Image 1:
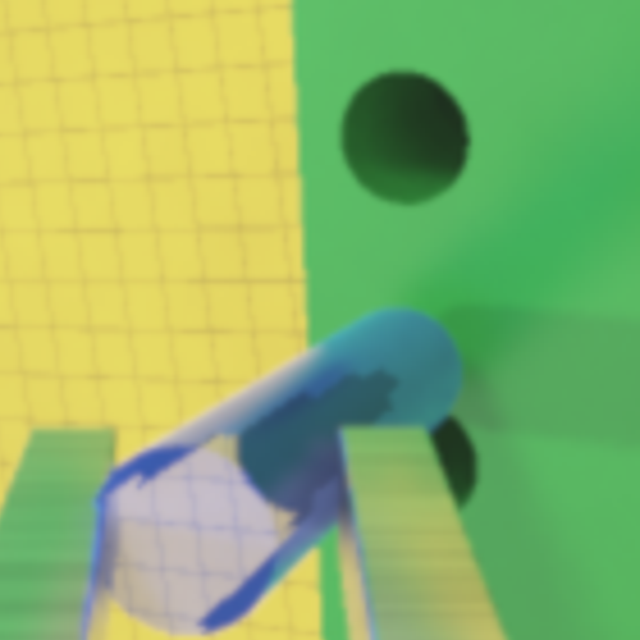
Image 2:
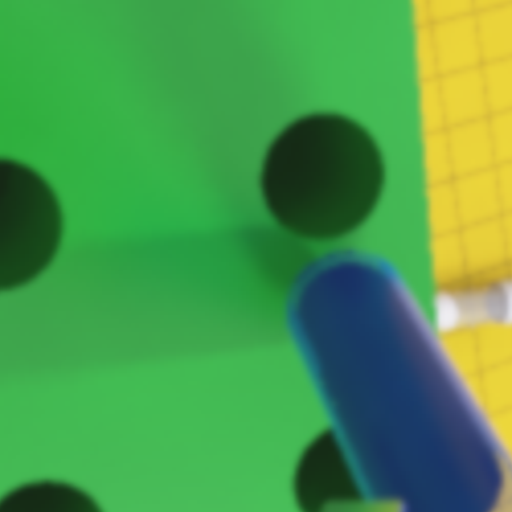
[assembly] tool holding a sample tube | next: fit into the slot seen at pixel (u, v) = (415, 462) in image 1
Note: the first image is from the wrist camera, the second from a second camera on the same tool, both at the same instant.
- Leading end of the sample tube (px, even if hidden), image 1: [399, 370]
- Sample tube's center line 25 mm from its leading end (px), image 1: [347, 411]
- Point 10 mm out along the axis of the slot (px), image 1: [386, 491]
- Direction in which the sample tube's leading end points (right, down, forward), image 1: [0.27, -0.15, 0.95]
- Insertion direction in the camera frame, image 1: [0.39, -0.27, 0.88]
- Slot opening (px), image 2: [323, 177]
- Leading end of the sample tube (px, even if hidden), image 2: [345, 305]
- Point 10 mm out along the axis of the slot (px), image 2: [351, 194]
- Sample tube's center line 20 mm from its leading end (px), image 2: [385, 380]
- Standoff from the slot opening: 7.6 mm
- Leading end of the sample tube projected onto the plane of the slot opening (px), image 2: [324, 289]
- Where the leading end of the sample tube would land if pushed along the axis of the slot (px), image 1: [421, 351]

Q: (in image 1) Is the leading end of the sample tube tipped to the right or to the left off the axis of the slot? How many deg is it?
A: 7° left

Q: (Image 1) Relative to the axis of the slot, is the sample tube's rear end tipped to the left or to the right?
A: Right

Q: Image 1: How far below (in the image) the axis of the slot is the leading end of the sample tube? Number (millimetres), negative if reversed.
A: -12.8

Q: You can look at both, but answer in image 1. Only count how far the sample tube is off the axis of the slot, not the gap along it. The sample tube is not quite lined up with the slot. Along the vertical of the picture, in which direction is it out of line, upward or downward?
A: Upward

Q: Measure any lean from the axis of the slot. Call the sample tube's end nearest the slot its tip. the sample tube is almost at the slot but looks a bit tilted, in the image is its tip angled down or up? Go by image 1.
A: its tip is angled down.

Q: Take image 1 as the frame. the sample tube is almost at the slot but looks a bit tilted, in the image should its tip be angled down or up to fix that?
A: its tip should be angled up.
